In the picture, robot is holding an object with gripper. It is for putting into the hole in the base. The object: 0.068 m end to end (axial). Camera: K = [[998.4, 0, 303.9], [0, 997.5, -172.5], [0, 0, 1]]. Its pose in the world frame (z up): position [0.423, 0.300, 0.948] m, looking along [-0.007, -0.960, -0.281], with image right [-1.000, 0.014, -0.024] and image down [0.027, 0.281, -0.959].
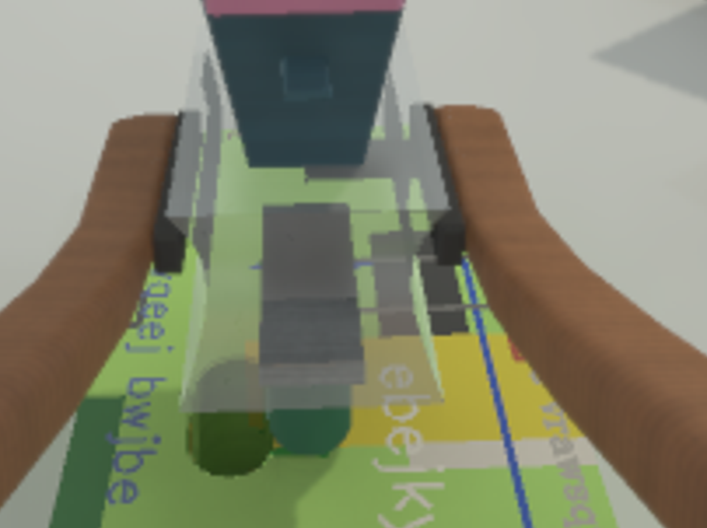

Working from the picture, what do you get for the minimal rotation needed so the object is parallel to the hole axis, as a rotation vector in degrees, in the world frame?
[0, 0, 0]
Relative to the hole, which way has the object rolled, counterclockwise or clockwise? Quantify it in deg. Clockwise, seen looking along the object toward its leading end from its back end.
0°
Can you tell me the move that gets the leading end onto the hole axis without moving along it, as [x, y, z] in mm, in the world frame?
[8.4, 0.1, 0.0]
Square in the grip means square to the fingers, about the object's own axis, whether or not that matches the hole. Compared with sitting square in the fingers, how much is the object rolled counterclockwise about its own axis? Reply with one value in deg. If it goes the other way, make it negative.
0
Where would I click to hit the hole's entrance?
(233, 411)
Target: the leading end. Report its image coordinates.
(309, 398)
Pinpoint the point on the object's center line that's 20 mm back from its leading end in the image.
(306, 244)
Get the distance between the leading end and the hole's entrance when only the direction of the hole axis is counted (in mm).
1 mm
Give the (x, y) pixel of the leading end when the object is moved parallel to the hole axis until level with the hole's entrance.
(310, 408)
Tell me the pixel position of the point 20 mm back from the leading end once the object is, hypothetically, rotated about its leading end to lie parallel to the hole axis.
(305, 244)
